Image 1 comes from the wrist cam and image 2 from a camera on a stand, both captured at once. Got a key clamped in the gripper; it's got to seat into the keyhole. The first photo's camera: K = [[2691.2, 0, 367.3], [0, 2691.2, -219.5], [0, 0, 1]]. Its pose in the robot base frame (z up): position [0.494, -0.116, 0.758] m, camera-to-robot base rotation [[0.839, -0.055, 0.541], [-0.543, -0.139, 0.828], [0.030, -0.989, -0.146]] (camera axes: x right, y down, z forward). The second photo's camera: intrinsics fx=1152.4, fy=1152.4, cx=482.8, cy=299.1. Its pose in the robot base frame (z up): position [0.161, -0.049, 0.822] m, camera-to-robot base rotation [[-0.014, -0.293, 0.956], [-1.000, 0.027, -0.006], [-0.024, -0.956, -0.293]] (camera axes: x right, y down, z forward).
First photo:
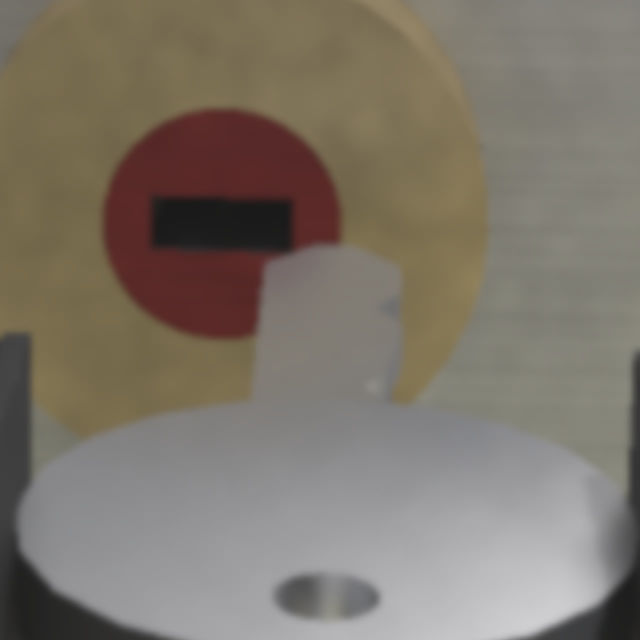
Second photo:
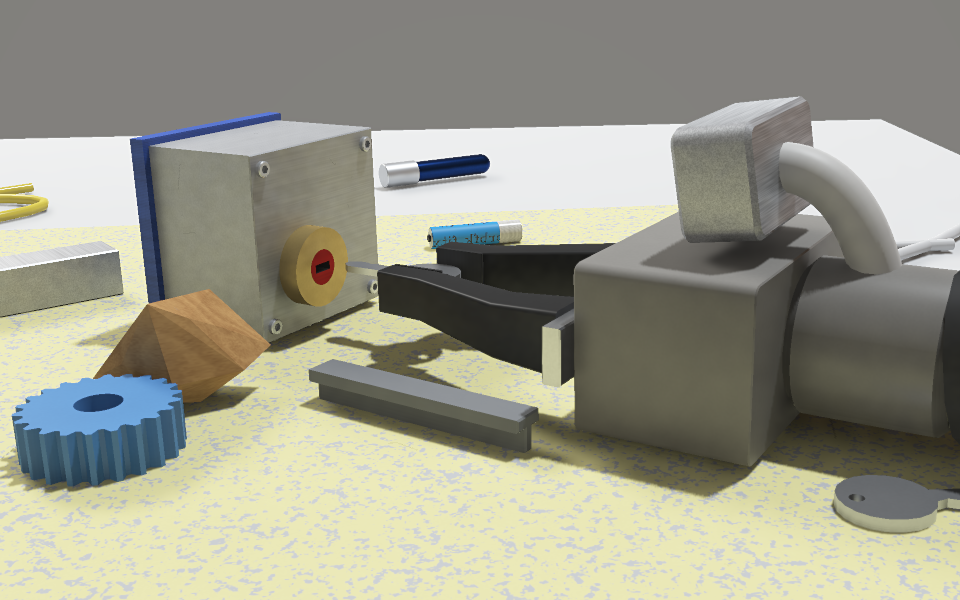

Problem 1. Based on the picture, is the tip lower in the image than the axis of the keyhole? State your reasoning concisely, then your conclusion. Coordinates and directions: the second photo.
Tip at (347, 265), keyhole at (322, 267)
Gap along the axis ≈ 6.3 mm
Pushed straight in, it lands at (333, 263)
Its miss has a component of 5.2 px toward the top of the picture
Scale that way ≈ 2.74 px/mm
Offset = 5.2 / 2.74 = 1.9 mm
Answer: no
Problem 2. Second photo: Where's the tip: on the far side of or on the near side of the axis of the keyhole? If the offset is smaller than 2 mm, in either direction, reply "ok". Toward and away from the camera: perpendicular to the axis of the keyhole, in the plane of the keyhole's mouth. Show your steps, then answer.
The second photo: tip at (347, 265), keyhole at (322, 267)
The first photo: tip at (335, 269), keyhole at (222, 224)
Let g be the gap along the axis, d the offset away from the second photo's camera, and s the offset downward in the second photo
s ≈ -1.9 mm
In the second photo it looks 8.7 mm out along the axis: 0.78 g + 0.63 d = 8.7
In the first photo it looks 6.2 mm across the axis (right is positive): 0.98 d - 0.19 s = 6.2
Solving: g = 6.3 mm, d = 6.0 mm
Answer: far side
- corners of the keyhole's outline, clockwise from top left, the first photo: (150, 194), (294, 198), (293, 254), (149, 250)
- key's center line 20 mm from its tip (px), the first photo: (331, 413)
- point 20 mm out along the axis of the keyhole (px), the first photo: (199, 356)
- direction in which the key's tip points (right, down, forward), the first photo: [0.00, -0.14, 0.99]
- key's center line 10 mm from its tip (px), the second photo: (369, 268)
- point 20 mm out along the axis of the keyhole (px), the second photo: (366, 273)
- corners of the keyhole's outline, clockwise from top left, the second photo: (315, 265), (329, 260), (329, 268), (316, 273)
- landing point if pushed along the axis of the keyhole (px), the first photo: (336, 231)
